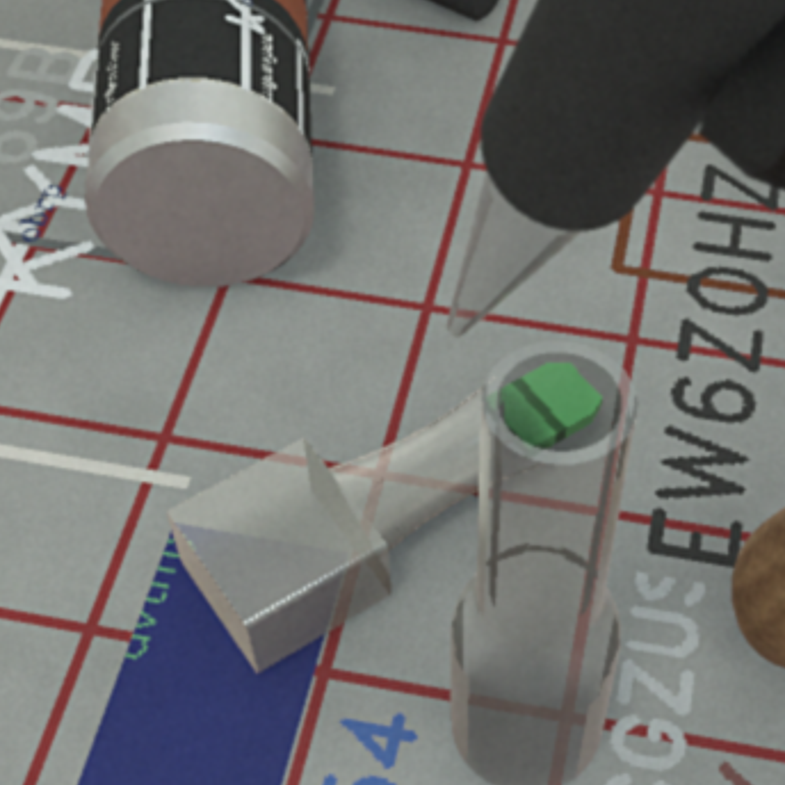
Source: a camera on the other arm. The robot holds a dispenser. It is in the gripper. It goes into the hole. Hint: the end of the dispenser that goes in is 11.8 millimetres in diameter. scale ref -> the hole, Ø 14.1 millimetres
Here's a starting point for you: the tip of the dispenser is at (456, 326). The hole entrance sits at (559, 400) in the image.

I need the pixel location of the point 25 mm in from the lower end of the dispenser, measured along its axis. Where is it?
(513, 235)

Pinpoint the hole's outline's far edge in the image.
(560, 352)

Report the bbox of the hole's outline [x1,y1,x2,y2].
[497, 352, 622, 451]

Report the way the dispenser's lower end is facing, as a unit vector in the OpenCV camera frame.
[-0.22, 0.22, 0.95]

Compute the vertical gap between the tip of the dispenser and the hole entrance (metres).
0.0065

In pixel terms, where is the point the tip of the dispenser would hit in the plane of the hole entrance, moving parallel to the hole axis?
(456, 363)

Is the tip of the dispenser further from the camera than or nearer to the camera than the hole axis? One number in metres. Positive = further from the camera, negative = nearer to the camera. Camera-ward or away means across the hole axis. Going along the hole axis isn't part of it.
0.0046

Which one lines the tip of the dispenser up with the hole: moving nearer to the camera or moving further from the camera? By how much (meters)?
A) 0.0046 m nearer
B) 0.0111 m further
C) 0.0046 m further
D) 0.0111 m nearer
A

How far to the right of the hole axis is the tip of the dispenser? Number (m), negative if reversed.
-0.0118

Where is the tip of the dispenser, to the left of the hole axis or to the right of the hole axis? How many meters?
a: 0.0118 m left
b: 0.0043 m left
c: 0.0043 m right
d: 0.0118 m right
a

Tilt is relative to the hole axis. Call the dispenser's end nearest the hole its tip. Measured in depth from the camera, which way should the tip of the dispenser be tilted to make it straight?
Toward the camera

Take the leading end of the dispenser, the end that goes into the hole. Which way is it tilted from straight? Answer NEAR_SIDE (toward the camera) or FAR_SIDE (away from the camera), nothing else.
FAR_SIDE

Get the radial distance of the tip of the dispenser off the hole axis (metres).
0.0127
